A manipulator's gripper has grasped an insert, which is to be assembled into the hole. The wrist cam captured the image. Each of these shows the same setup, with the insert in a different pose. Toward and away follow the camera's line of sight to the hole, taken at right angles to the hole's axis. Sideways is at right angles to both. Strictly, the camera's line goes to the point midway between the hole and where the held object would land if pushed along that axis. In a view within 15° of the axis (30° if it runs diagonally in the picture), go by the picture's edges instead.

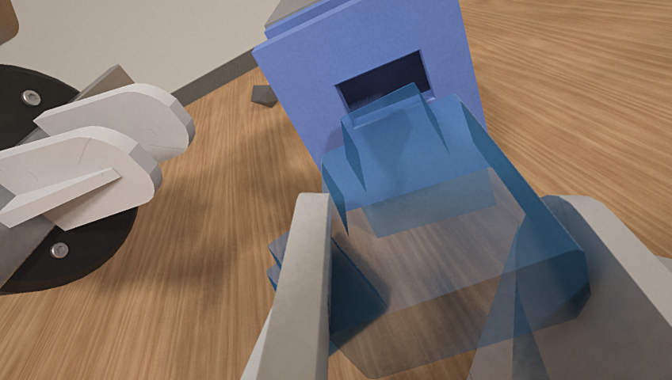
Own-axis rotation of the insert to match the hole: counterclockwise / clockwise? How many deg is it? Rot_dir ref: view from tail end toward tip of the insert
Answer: 3° clockwise
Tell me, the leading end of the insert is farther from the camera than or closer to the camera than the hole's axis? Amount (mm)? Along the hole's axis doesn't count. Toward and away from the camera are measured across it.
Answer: 4 mm farther
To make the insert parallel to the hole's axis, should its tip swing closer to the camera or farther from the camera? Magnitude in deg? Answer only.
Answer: 1° closer
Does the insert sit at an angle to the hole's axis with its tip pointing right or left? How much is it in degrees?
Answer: 5° left
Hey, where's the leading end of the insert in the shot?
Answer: (383, 116)
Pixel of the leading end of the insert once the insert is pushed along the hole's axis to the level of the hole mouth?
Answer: (382, 106)

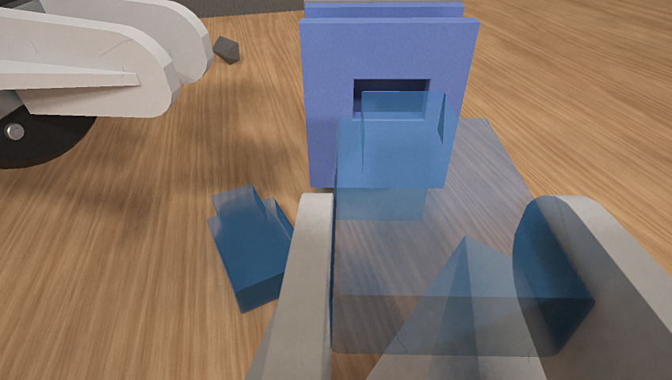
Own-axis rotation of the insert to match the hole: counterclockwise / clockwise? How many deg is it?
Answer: 0°
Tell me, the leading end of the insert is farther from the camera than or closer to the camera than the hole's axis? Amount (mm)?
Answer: 8 mm closer
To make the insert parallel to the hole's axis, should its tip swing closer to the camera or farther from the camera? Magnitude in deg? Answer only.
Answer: 0°
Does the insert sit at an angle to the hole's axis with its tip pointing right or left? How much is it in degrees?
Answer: 0°
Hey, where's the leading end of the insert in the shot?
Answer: (400, 109)
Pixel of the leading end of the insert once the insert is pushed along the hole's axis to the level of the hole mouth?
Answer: (392, 76)

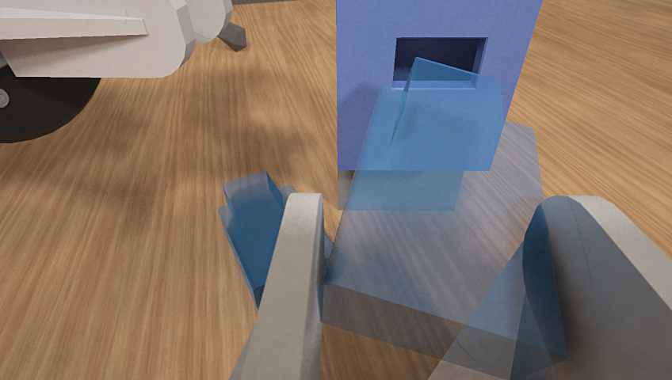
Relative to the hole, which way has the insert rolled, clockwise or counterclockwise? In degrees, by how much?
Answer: 11° clockwise
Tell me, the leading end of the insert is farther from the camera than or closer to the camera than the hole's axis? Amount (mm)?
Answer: 0 mm
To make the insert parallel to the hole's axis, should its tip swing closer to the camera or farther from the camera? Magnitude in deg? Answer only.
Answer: 1° farther
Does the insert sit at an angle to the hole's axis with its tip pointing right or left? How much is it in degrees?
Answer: 16° right
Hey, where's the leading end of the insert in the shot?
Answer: (449, 86)
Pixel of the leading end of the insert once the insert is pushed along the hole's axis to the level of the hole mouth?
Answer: (438, 65)

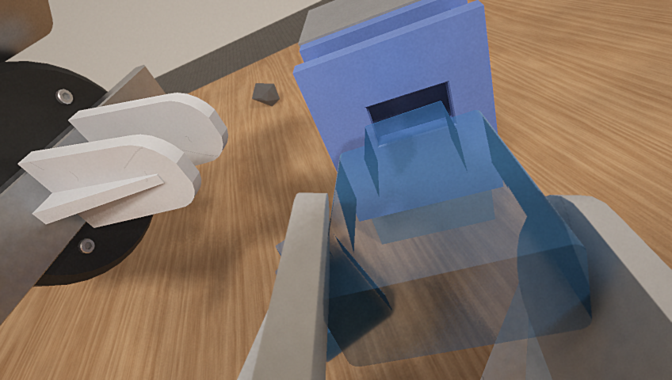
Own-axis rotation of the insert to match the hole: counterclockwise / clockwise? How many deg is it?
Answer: 2° clockwise
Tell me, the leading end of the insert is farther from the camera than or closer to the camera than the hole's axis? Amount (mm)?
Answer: 2 mm closer
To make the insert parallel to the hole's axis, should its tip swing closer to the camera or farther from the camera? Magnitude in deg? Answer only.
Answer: 9° closer
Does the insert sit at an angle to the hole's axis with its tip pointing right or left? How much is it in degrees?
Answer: 0°
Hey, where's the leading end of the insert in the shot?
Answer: (407, 130)
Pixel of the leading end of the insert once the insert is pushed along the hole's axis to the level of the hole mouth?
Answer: (403, 113)

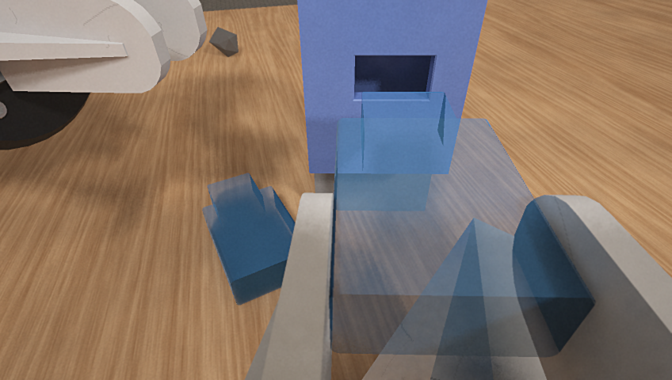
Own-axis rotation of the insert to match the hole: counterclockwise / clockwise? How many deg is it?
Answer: 0°
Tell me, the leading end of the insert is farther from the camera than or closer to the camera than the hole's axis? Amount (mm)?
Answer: 0 mm
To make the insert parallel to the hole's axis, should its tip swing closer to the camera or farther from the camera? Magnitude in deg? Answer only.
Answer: 0°
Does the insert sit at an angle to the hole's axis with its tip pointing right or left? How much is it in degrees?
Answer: 0°
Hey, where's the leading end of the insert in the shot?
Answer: (400, 110)
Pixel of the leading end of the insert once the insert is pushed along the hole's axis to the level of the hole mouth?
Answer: (393, 78)

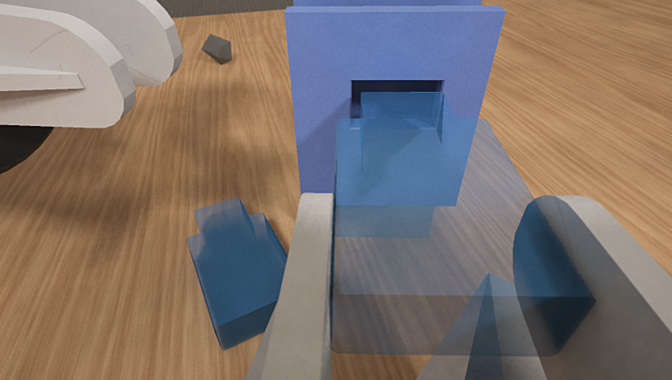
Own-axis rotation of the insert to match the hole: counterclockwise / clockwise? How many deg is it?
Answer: 0°
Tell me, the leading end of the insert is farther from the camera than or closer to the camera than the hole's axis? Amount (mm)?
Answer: 0 mm
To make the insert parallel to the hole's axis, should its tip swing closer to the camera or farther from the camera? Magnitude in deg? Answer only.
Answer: 0°
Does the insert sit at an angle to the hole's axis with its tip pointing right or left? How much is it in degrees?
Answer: 0°
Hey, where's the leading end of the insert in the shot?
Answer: (399, 110)
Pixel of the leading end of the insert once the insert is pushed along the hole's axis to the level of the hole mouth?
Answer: (398, 104)

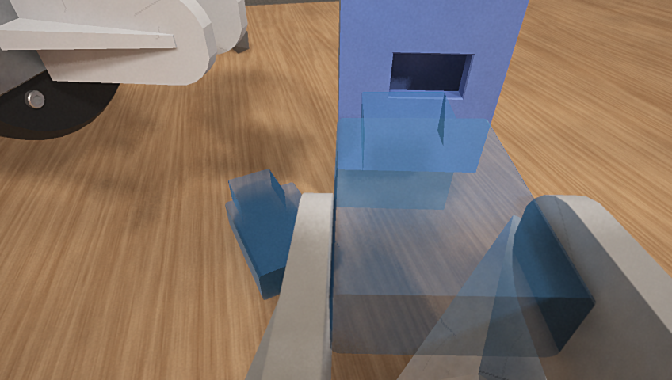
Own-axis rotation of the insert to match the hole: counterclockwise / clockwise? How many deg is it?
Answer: 1° clockwise
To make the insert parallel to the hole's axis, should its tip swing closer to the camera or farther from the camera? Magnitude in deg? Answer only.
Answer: 0°
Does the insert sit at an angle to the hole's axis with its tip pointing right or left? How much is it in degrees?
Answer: 0°
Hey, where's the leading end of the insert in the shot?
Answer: (400, 110)
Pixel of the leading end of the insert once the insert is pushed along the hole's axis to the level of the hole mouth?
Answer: (392, 76)

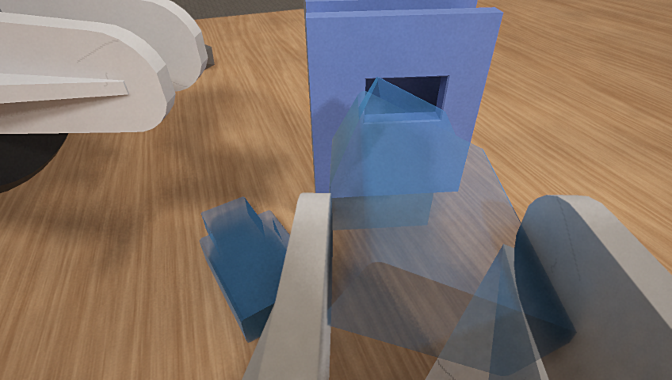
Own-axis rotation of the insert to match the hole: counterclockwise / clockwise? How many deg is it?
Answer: 27° counterclockwise
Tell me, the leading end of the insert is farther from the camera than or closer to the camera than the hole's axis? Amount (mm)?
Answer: 5 mm closer
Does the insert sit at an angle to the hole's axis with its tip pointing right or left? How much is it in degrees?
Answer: 5° right
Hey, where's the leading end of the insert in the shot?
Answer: (400, 110)
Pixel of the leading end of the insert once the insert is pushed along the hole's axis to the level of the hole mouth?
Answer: (391, 90)
